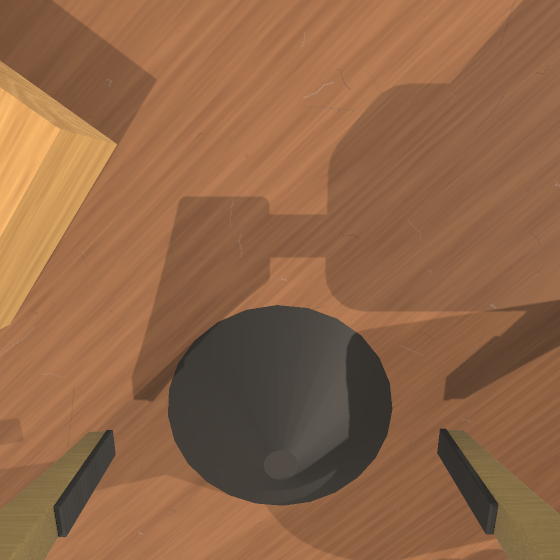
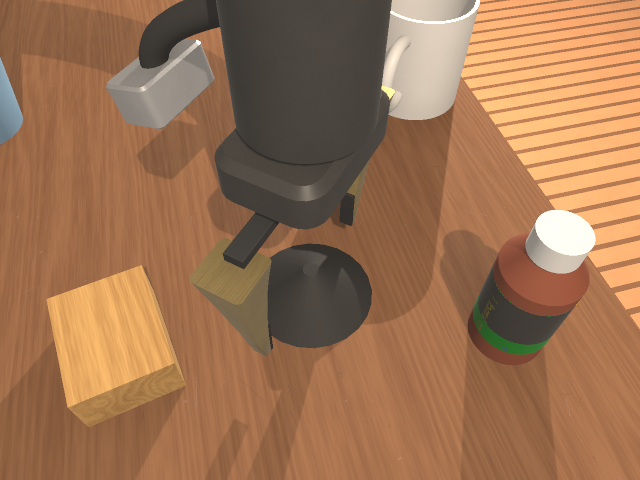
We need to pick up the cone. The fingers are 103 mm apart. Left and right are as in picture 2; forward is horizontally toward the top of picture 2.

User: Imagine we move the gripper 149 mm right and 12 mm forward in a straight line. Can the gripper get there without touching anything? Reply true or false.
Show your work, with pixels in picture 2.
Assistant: Path of the gripper's tip: (309, 279) to (536, 265)
Height above the table: 17 mm to 17 mm
After 125 mm, a finger hits the bottle at (482, 333).
Answer: false
